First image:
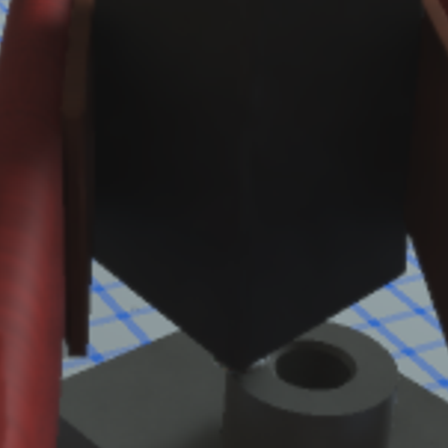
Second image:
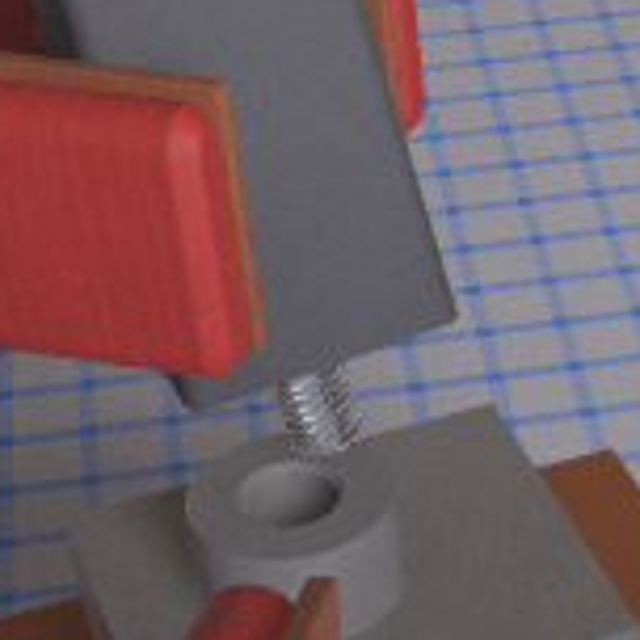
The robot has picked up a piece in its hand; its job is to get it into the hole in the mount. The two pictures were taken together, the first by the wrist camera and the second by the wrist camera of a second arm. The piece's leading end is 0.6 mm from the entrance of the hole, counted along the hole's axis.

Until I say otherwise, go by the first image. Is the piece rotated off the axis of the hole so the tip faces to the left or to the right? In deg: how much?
right, 1°

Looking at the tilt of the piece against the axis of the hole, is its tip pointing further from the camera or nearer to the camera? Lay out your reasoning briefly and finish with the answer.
If it were straight, the piece would be seen about 57° from end-on
It's seen about 48° from end-on
Its rear end leans 57 - 48 = 9° nearer to the camera, so its tip points further from the camera
Answer: further

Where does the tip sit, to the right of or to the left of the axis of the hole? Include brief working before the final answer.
Tip at x=239, y=353, hole at x=312, y=364
Gap along the axis ≈ 0.6 mm
Pushed straight in, it lands at x=239, y=358
Its miss has a component of 73.7 px to the left
Scale that way ≈ 10.56 px/mm
Offset = 73.7 / 10.56 = 7.0 mm
Answer: left
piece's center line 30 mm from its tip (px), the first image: x=252, y=87
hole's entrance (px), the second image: x=289, y=494
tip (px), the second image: x=327, y=437
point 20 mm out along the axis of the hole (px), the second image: x=252, y=275
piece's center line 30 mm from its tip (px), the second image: x=221, y=86
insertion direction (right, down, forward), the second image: [0.01, 0.72, 0.70]
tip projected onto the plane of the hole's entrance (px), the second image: x=328, y=443

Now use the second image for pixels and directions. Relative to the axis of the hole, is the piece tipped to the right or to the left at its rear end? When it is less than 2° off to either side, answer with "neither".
left

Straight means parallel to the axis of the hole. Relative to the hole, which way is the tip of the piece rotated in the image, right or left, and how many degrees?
Right, 7 degrees

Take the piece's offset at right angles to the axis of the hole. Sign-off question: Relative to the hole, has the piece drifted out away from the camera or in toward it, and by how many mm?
Out away from the camera, 5.9 mm
